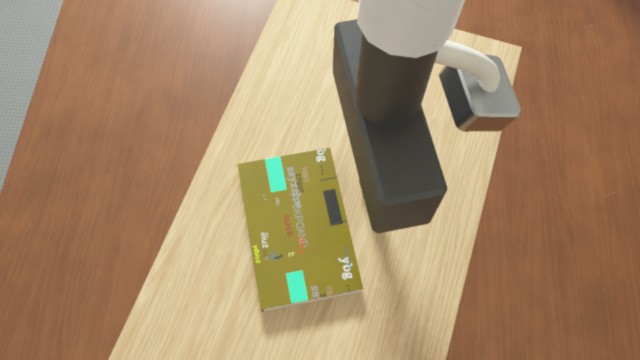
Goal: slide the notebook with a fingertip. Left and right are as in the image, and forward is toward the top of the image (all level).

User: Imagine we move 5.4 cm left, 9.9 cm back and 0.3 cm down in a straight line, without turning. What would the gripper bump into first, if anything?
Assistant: The notebook
